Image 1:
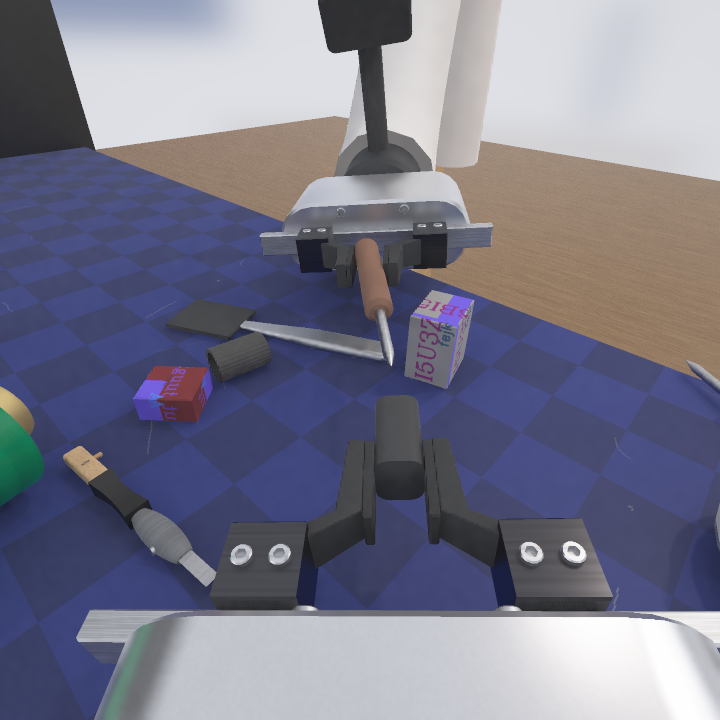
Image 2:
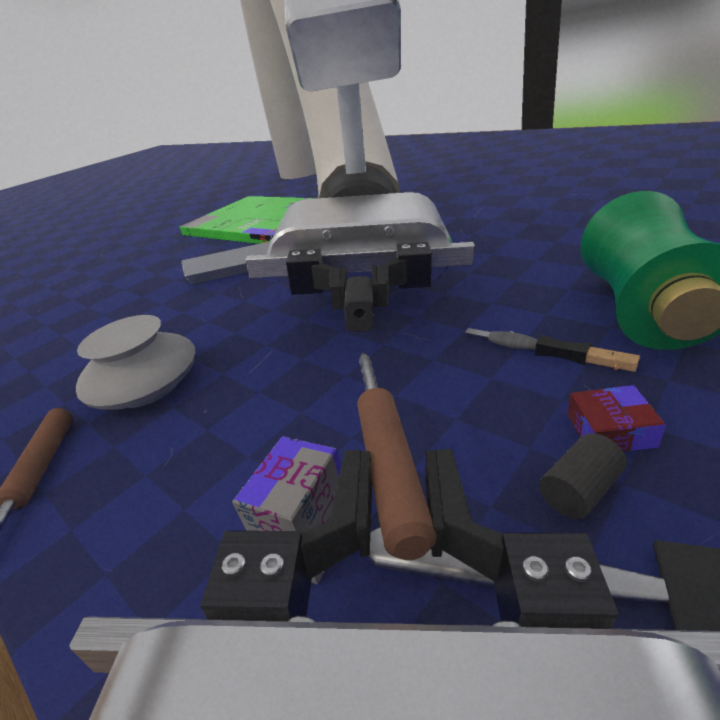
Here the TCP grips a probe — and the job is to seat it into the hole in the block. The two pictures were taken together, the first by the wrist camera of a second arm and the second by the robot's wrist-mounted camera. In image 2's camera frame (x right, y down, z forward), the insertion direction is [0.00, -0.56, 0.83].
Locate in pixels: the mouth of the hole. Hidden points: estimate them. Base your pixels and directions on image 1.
[396, 410]

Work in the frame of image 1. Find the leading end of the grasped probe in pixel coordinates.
[391, 366]

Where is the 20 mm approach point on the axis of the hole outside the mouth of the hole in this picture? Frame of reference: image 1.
[394, 369]

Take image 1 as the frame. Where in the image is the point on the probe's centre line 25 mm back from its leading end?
[382, 324]

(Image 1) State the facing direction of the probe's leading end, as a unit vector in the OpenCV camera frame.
[0.09, 0.65, -0.76]

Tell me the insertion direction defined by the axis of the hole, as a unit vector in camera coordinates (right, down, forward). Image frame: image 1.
[-0.04, 0.60, -0.80]

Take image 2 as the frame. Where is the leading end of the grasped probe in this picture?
[362, 352]

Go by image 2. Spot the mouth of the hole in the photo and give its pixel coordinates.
[359, 313]

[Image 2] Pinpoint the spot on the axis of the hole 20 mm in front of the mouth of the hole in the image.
[359, 337]

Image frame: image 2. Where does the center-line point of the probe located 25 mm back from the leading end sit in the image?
[371, 386]

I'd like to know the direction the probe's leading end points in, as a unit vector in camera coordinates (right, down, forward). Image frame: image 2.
[-0.11, -0.49, 0.87]

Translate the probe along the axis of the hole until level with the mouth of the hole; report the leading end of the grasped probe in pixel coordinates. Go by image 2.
[362, 320]

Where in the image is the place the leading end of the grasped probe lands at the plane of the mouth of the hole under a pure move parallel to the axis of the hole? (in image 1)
[392, 418]

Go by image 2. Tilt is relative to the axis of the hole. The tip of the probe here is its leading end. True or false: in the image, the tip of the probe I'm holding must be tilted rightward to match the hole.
True

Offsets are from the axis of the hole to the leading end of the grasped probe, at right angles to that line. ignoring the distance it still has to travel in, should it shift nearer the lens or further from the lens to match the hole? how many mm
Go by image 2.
nearer the lens, 3.3 mm

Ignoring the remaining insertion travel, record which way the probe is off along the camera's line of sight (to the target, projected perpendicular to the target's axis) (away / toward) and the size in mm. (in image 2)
Away, 3.3 mm

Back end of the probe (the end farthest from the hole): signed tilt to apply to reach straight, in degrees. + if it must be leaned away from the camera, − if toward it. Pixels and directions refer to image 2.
5°

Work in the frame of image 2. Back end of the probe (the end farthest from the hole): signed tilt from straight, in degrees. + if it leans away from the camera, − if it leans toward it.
-5°

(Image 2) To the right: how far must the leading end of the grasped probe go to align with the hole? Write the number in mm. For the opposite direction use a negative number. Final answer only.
-1.4

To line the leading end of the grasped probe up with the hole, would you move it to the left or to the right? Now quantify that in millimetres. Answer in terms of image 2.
1.4 mm left
